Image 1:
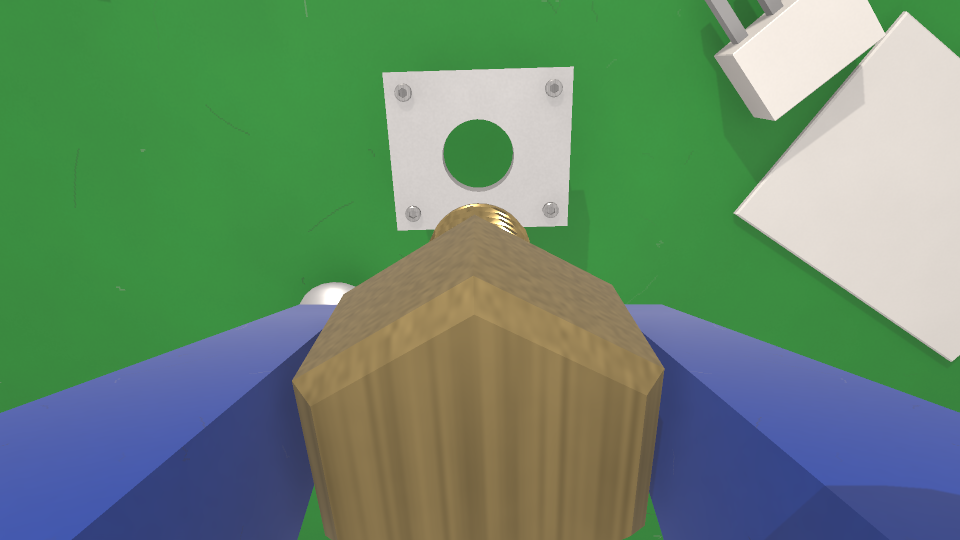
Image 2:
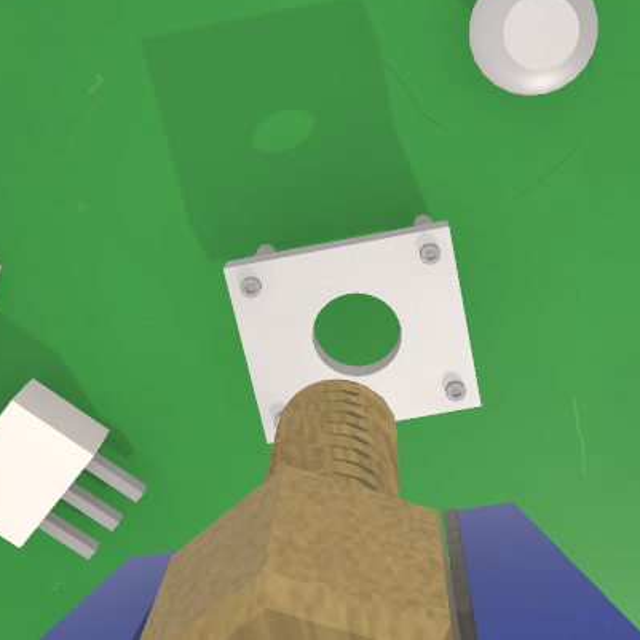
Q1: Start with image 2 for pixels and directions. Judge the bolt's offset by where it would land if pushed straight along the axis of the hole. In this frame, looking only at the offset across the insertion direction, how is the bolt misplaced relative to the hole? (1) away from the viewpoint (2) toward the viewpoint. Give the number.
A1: 2
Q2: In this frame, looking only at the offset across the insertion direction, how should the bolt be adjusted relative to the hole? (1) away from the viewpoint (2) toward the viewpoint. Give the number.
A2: 1
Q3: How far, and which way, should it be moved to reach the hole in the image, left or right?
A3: 2.5 mm right
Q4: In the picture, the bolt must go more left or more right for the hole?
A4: More right
